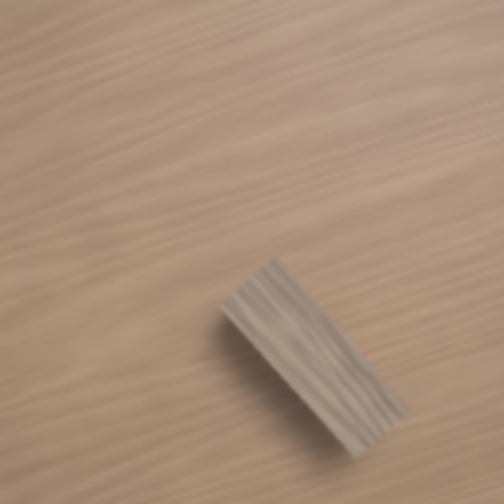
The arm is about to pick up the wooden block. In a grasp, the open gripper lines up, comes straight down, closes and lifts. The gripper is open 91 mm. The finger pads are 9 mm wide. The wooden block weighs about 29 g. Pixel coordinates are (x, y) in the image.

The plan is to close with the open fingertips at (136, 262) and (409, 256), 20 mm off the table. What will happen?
It slips out as the fingers close.
